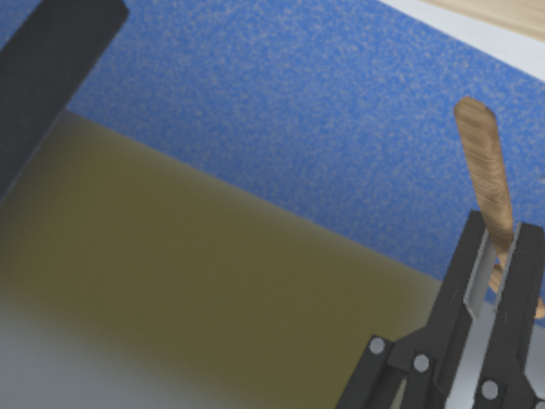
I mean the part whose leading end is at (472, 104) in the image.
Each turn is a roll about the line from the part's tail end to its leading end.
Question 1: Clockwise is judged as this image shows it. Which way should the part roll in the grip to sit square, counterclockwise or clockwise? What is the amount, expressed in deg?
counterclockwise, 14°
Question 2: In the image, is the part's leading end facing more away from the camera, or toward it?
toward
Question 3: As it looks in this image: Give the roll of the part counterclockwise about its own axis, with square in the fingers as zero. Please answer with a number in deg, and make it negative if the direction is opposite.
-14
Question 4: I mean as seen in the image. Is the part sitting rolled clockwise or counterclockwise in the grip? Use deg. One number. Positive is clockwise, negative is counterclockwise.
14
